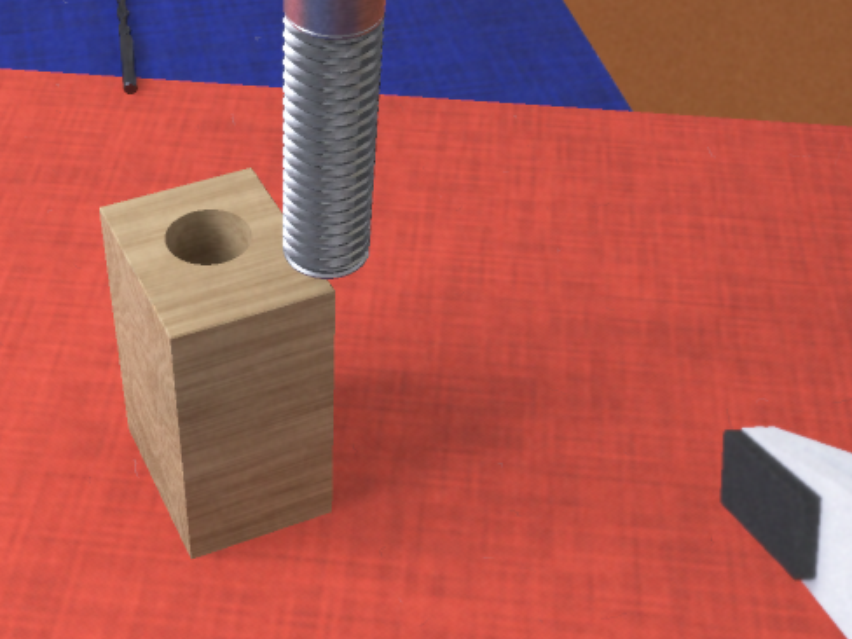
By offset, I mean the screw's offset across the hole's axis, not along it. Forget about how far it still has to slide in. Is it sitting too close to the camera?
Yes
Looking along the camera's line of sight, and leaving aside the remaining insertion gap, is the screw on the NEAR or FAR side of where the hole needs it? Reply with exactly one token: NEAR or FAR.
NEAR
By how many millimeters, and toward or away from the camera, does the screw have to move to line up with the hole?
18 mm away from the camera.
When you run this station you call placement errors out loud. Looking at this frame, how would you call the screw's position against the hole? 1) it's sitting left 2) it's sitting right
2
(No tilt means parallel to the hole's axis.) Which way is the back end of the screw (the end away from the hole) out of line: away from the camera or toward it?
Toward it
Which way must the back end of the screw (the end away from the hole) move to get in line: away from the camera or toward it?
Away from the camera
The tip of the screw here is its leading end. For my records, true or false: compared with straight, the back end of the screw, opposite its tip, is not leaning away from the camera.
True
